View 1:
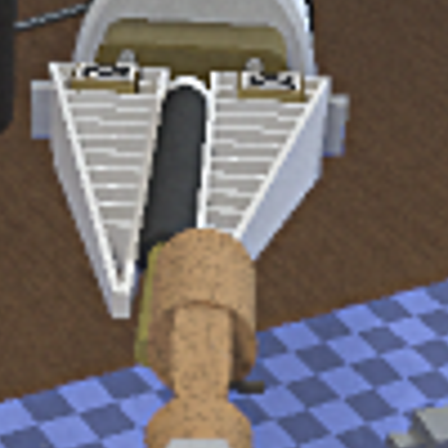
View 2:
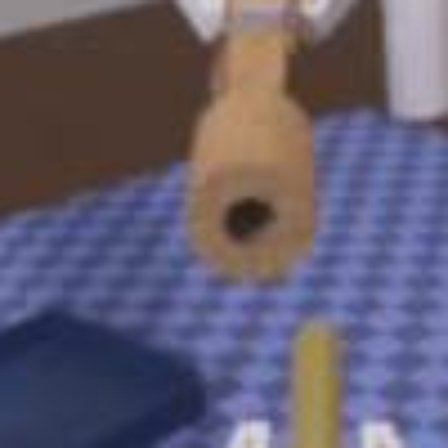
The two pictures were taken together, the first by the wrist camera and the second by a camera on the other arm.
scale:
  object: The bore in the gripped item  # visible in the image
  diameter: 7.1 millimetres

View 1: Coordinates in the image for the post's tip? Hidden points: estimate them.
(152,353)
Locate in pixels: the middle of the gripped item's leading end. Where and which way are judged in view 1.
(204,275)
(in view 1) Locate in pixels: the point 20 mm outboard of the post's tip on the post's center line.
(143,416)
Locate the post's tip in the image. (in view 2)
(316,342)
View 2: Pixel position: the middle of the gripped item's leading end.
(250,223)
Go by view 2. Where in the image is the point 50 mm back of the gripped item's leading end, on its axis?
(258,80)
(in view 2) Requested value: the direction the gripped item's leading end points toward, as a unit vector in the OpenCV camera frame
[0.02, 0.61, -0.79]
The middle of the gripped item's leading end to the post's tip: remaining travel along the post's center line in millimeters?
1.8 mm
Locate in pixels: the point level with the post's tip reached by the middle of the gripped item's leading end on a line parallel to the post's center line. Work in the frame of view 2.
(249,229)
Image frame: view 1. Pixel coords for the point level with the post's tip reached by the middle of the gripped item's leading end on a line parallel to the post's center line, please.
(204,270)
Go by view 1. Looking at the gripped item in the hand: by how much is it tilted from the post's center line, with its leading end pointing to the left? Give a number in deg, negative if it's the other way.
1
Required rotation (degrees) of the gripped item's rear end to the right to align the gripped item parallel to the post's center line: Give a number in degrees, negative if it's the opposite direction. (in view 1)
-1
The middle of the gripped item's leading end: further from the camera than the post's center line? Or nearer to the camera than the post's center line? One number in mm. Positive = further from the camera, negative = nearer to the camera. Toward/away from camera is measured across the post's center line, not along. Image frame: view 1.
-17.3
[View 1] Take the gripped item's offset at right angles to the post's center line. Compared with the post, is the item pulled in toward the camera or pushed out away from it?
Pulled in
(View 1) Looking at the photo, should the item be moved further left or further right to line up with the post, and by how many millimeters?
Further left, 7.5 mm
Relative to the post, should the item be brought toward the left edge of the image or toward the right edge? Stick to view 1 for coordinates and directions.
It should be brought toward the left edge.
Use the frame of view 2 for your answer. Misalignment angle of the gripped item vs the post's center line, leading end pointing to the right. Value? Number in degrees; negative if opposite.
1
